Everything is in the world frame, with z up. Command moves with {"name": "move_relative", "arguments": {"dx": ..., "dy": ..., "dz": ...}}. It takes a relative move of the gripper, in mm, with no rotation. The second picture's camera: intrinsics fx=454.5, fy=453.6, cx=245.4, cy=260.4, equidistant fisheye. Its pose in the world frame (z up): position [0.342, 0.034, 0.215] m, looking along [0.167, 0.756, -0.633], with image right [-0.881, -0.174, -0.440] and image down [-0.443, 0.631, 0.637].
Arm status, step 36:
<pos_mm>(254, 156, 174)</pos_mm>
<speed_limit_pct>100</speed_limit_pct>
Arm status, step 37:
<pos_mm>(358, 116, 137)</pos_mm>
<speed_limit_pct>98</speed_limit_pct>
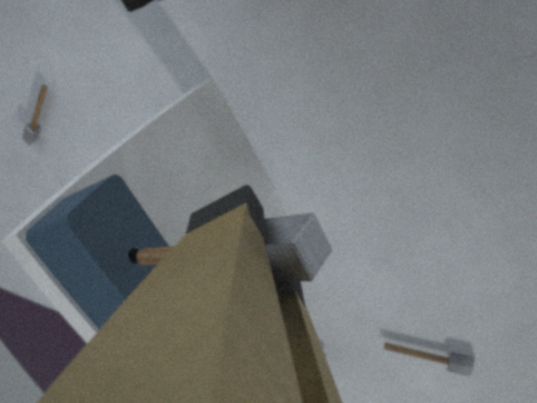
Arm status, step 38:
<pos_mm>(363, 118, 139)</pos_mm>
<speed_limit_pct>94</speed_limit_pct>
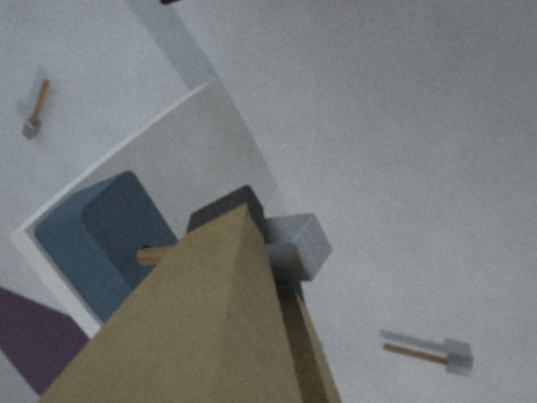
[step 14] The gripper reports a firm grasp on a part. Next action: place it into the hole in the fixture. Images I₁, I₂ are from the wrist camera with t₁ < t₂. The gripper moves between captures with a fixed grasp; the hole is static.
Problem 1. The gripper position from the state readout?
(363, 118, 139)
